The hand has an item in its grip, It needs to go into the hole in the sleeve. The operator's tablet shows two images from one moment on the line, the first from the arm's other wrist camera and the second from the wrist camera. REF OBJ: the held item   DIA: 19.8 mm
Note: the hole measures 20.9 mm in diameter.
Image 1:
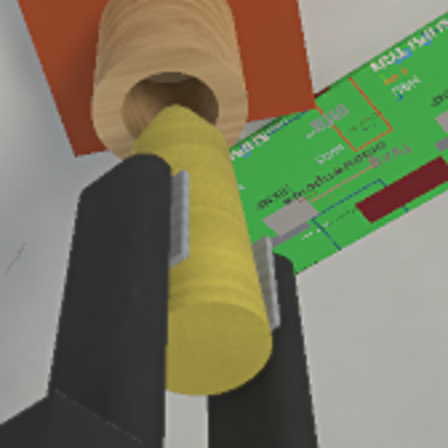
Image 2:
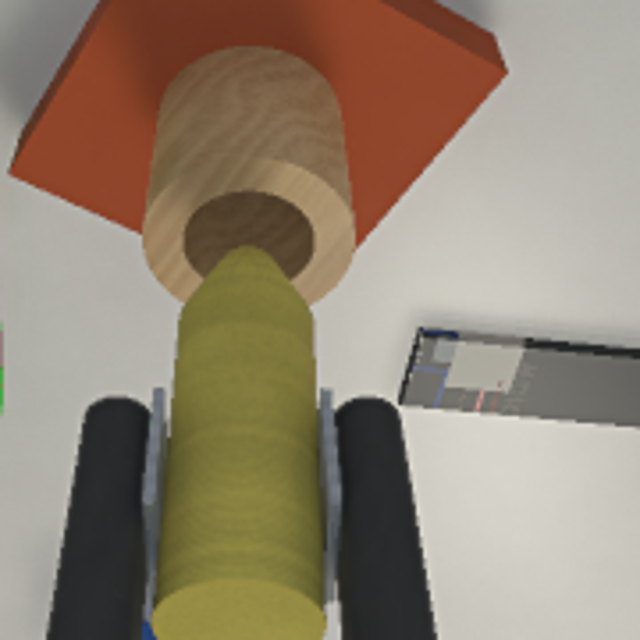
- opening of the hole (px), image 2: x=248, y=243
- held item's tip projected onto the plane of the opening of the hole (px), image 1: x=174, y=109
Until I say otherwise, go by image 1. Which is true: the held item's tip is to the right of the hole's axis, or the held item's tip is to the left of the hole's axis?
right
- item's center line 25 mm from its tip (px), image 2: x=244, y=399
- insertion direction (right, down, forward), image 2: [0.01, -0.55, 0.83]
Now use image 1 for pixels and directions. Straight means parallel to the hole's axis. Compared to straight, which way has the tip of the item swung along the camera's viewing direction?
Away from the camera
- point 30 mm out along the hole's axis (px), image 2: x=247, y=389
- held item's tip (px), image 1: x=174, y=122
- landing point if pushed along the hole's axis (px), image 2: x=247, y=248
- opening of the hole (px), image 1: x=170, y=112
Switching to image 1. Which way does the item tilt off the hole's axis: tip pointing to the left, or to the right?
left
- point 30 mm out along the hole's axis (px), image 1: x=174, y=213
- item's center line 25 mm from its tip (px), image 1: x=185, y=204
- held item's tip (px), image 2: x=247, y=266
